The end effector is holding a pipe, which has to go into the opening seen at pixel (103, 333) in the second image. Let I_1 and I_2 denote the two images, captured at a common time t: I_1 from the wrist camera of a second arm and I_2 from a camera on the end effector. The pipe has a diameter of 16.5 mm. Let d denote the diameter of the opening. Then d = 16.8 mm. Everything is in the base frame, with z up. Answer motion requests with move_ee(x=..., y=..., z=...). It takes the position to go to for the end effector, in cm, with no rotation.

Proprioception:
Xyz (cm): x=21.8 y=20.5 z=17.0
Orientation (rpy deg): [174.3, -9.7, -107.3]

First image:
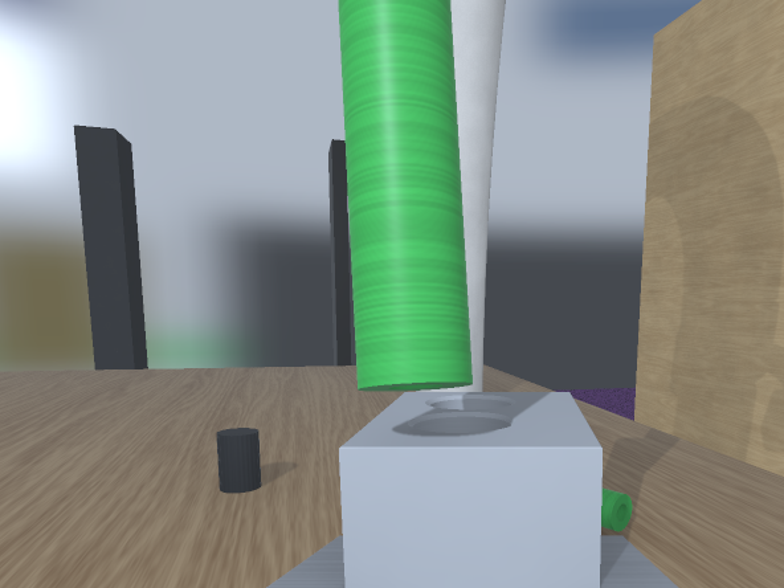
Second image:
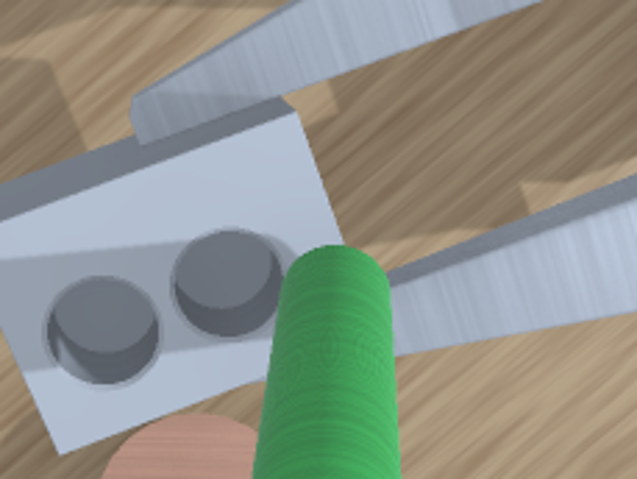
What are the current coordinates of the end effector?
x=21.8 y=20.5 z=17.0
